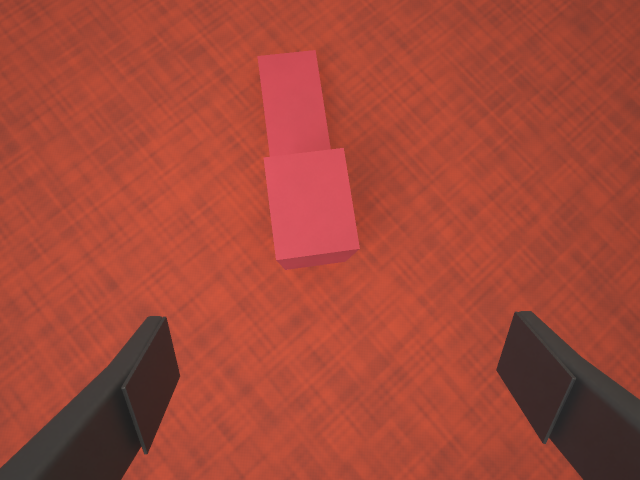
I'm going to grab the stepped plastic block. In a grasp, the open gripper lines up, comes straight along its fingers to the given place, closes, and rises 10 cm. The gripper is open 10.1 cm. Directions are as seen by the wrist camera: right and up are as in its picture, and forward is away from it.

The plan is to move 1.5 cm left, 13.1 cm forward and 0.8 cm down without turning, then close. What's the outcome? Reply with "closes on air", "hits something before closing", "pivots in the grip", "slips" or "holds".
closes on air

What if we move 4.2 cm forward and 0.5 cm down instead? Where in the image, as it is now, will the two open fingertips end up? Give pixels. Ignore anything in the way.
[216, 328] and [452, 324]

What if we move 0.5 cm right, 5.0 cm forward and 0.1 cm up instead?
[232, 310] and [455, 307]

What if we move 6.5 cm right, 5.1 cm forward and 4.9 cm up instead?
[367, 202] and [586, 202]
